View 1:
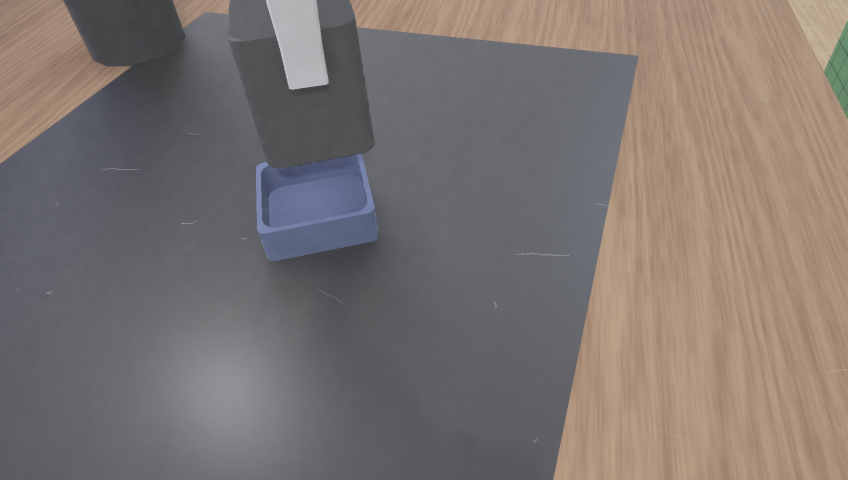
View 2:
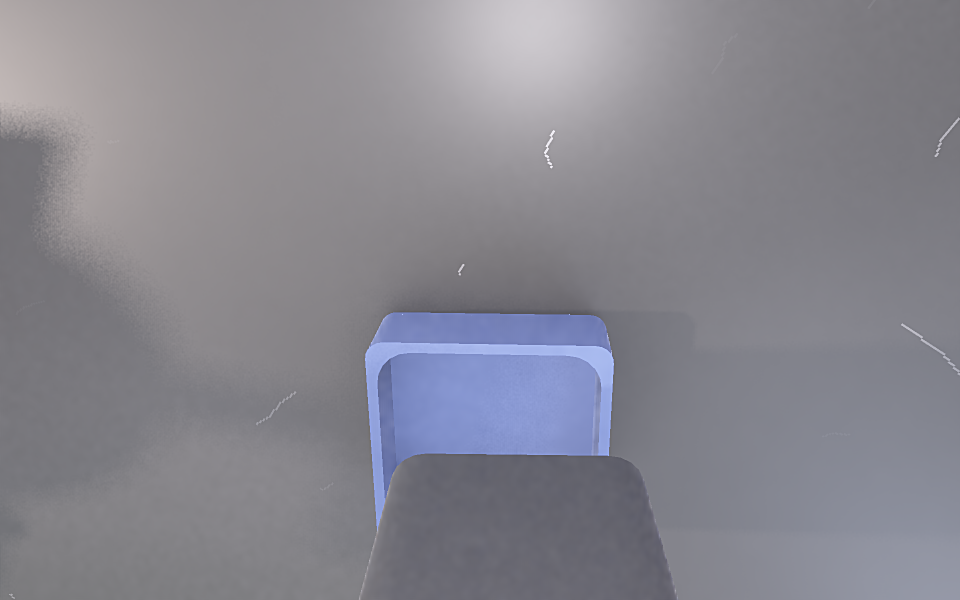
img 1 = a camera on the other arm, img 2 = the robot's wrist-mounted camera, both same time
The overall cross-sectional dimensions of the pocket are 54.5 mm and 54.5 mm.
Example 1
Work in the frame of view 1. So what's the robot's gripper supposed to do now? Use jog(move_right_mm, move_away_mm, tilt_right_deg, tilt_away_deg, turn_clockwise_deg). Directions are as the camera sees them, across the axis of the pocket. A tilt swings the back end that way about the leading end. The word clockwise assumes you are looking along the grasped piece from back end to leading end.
jog(-9.7, -7.1, 0, -2, 0)
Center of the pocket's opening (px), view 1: (312, 186)
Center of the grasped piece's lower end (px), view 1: (318, 132)
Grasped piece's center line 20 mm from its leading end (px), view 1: (310, 98)
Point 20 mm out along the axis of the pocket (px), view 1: (304, 156)
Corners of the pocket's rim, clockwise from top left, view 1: (260, 165), (355, 148), (369, 209), (262, 230)
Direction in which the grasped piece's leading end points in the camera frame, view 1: [0.07, 0.72, 0.69]
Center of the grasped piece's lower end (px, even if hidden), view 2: (516, 557)
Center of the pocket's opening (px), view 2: (488, 453)
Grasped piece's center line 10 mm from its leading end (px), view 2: (516, 589)
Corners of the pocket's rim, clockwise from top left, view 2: (375, 352), (603, 356), (593, 546), (387, 539)
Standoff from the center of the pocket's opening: 27.6 mm
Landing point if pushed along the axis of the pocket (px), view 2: (518, 485)
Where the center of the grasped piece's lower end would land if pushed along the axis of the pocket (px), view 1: (328, 174)
